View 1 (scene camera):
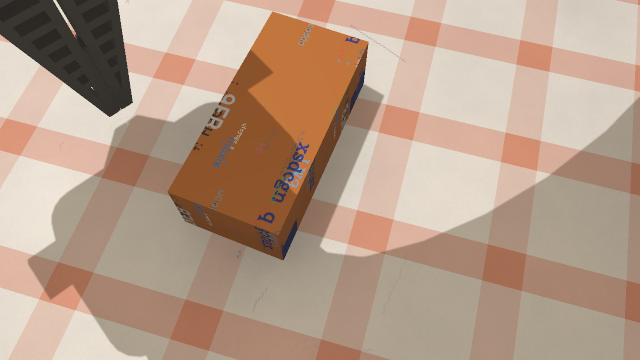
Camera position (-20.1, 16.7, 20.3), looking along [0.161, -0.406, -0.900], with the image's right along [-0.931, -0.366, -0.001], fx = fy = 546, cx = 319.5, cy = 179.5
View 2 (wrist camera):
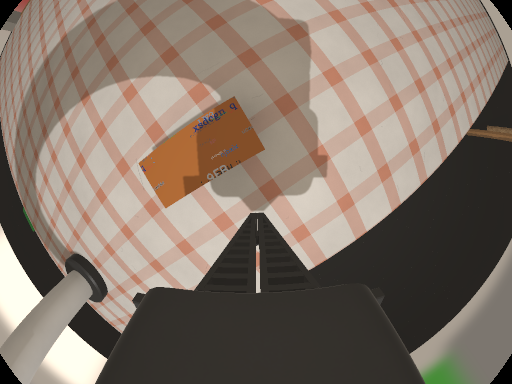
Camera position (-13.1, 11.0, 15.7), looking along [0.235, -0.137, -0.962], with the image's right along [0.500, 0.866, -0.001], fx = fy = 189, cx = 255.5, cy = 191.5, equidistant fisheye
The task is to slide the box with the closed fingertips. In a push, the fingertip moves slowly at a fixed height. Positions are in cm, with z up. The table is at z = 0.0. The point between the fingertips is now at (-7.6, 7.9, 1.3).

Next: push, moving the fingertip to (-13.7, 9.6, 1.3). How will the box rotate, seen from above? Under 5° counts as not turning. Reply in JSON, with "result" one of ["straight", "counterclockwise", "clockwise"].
{"result": "counterclockwise"}

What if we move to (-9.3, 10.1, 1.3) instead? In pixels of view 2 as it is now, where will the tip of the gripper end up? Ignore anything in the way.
(270, 187)

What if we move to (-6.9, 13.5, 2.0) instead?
(322, 193)
